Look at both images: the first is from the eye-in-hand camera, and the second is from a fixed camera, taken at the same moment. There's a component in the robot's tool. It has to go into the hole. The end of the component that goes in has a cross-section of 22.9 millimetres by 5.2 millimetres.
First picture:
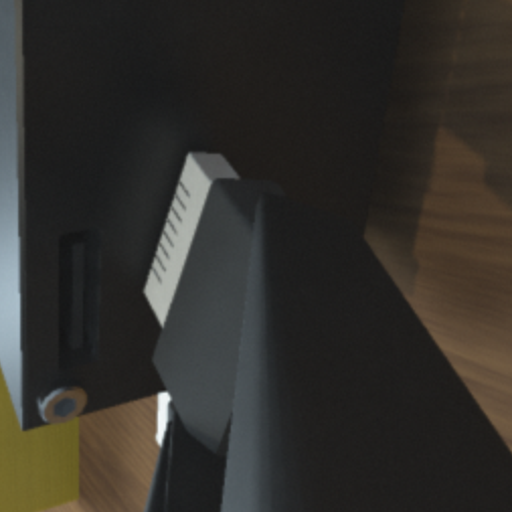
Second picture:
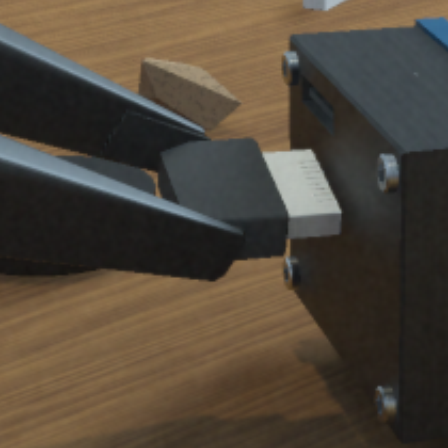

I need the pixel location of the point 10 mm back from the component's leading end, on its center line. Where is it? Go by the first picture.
(209, 267)
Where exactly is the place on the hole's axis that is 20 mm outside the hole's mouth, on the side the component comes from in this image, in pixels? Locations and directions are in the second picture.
(215, 112)
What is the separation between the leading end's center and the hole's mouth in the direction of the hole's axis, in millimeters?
1.2
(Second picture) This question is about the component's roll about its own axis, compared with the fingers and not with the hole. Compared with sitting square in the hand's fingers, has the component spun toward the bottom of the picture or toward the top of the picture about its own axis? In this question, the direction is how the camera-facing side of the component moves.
up
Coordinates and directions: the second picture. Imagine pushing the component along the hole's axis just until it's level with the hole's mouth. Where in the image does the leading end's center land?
(332, 190)
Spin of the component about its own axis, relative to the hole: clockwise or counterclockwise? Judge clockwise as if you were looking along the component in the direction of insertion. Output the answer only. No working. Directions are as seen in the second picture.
clockwise
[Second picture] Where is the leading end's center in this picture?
(326, 191)
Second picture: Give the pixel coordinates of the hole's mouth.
(317, 104)
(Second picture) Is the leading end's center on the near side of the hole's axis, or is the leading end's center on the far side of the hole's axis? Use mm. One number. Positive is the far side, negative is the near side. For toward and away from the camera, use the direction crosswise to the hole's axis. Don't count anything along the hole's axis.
-5.4
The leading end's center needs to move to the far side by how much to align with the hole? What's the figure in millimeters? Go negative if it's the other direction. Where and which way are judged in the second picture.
5.4
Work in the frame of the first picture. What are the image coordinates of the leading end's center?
(181, 224)
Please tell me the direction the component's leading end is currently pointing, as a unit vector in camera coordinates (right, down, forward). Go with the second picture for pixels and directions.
[0.92, -0.07, 0.38]
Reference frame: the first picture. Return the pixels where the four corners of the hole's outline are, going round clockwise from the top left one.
(59, 235), (101, 226), (98, 361), (58, 371)
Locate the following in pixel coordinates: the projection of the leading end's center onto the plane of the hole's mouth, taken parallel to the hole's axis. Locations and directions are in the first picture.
(178, 219)
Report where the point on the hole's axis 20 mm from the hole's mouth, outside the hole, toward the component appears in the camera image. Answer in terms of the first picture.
(127, 404)
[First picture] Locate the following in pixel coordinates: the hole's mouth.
(79, 301)
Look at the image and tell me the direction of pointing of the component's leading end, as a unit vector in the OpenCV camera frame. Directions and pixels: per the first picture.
[-0.40, -0.42, 0.81]
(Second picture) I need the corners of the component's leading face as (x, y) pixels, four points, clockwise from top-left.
(312, 148), (342, 212), (340, 235), (310, 171)
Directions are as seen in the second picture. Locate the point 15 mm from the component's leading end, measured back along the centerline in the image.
(248, 197)
